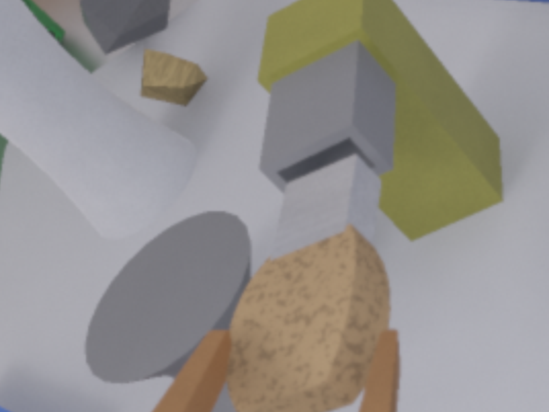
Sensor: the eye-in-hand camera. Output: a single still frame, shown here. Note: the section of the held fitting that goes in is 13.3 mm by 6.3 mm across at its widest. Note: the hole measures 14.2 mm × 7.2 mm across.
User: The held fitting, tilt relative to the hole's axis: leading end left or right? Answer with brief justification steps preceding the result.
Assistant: Leading end at (334, 180)
30 mm back along its center line: (307, 335)
If it were straight, that would be at (321, 330)
The difference has a component of 13.5 px left
At about 7.53 px/mm, that's 13.5 / 7.53 = 1.8 mm
Its tail end leans asin(1.8 / 30) = 3° that way, so its leading end points right
Final answer: Right
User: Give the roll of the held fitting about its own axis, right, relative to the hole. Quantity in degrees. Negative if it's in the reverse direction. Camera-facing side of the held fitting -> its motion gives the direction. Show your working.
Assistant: Across its leading end, its midline runs from (301, 194) to (367, 166)
Matched to the hole, that would run from (301, 193) to (368, 166)
So it's rolled about 1° left
Final answer: -1
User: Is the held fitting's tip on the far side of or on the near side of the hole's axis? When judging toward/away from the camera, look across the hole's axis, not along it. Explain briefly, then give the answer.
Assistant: Leading end at (334, 180), hole at (326, 169)
Gap along the axis ≈ 6.3 mm
Pushed straight in, it lands at (336, 153)
Its miss has a component of 17.3 px to the near side
Scale that way ≈ 4.66 px/mm
Offset = 17.3 / 4.66 = 3.7 mm
Final answer: Near side
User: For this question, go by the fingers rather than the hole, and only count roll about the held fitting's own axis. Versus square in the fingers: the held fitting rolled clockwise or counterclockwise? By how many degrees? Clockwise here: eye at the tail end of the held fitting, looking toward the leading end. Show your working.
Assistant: Across its leading end, its midline runs from (301, 194) to (367, 166)
Square in the fingers, that would run from (293, 180) to (375, 180)
So it's rolled about 29° counterclockwise
Final answer: Counterclockwise, 29 degrees
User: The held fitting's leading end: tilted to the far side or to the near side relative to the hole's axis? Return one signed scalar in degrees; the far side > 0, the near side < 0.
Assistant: -3
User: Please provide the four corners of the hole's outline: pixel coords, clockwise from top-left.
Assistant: (276, 172), (349, 137), (376, 166), (304, 199)
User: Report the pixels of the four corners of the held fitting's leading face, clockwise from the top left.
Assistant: (289, 182), (356, 153), (379, 178), (313, 205)
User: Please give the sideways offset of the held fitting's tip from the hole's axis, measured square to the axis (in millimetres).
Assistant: 4.0 mm
